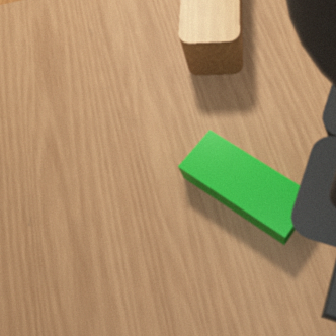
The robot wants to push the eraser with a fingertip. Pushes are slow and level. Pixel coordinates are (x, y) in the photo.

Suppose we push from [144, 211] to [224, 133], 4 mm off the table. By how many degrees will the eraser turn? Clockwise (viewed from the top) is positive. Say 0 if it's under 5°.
53
